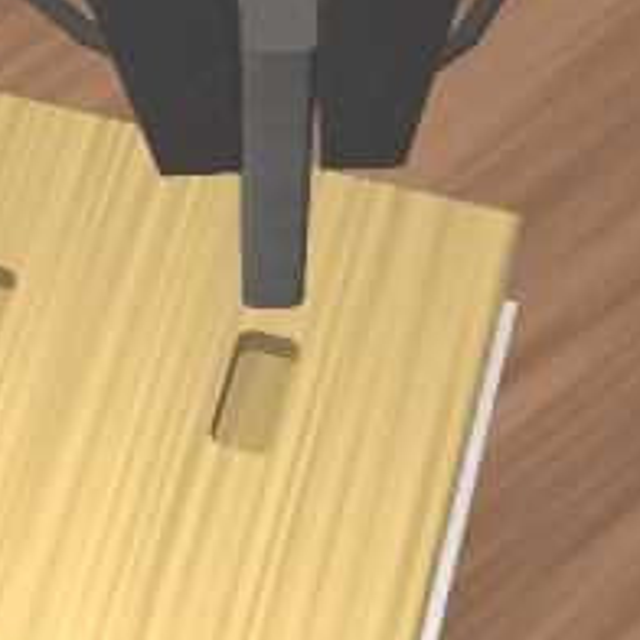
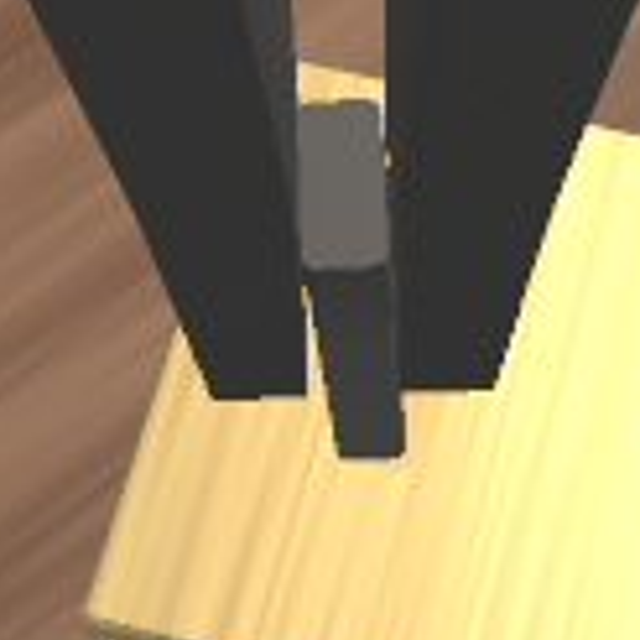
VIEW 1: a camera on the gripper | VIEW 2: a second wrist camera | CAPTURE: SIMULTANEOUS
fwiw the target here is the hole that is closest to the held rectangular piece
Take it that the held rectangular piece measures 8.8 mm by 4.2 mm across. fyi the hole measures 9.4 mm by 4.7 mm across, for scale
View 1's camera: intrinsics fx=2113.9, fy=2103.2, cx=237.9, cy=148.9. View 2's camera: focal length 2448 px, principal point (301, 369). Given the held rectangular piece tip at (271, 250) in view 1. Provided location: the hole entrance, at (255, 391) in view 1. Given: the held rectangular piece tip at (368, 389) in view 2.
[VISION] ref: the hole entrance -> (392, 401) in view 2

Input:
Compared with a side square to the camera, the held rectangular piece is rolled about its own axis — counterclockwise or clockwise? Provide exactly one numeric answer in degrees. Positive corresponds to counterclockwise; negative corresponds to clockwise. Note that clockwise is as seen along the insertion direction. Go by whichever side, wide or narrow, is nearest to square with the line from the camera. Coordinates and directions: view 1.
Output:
3
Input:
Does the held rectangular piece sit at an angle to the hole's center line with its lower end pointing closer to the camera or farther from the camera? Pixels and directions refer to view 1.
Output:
Closer
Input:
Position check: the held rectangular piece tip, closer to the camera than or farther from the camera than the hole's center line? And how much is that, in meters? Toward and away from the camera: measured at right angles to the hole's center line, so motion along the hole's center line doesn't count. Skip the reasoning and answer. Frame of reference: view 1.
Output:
Farther, 0.0048 m
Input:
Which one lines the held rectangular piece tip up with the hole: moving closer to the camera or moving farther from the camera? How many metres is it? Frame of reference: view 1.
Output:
Closer, 0.0048 m
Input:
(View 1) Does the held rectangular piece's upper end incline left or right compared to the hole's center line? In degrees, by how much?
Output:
Right, 1°
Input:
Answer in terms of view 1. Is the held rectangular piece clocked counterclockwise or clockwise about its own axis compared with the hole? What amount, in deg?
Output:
Counterclockwise, 17°
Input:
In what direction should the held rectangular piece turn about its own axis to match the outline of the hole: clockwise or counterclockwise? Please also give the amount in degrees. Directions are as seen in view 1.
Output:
Clockwise, 17°
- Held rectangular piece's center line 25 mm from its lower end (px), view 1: (277, 40)
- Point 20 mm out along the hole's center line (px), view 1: (250, 273)
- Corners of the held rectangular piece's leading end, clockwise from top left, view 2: (330, 322), (400, 318), (406, 458), (336, 461)
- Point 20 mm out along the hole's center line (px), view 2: (387, 270)
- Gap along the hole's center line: 0.0135 m
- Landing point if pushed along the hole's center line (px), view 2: (373, 469)
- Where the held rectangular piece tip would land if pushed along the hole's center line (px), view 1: (272, 330)
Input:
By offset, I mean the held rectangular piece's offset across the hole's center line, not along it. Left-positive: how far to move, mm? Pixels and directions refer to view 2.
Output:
-1.5 mm
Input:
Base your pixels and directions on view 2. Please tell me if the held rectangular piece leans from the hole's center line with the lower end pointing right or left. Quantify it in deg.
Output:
Right, 1°
